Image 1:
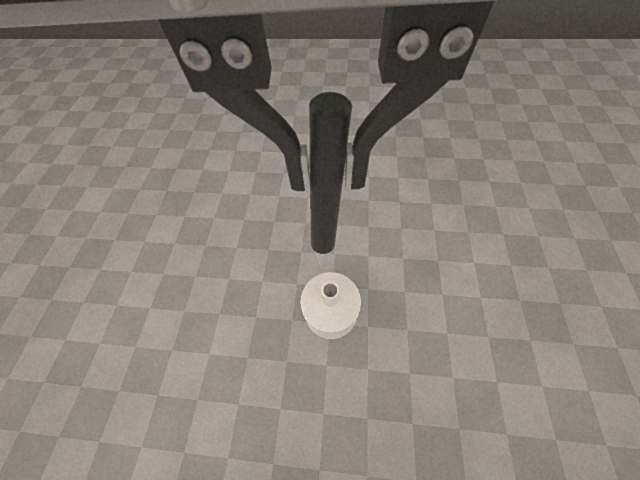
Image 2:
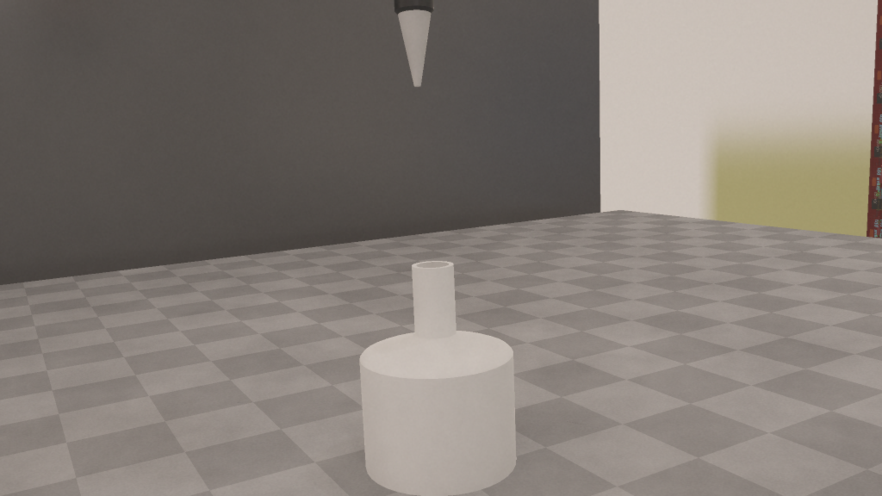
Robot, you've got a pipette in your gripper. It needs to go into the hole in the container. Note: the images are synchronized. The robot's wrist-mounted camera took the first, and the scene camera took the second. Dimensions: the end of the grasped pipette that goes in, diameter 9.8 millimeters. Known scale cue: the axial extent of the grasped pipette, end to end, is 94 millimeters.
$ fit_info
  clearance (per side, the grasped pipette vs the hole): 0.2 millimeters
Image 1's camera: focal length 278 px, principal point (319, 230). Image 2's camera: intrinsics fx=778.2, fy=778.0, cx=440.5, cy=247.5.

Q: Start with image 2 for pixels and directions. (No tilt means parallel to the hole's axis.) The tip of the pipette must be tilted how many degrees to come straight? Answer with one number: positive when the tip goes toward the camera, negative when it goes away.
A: -6.4°

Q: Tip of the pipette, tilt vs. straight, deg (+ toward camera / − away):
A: 6.4°

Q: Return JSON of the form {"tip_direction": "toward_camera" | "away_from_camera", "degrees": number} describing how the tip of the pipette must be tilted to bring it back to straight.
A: {"tip_direction": "away_from_camera", "degrees": 6.4}

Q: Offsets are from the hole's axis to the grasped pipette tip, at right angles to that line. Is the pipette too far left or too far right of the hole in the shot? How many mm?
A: Left, 2 mm

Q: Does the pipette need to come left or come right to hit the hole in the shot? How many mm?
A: Right, 2 mm

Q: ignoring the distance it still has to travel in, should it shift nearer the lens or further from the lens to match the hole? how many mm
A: further from the lens, 4 mm
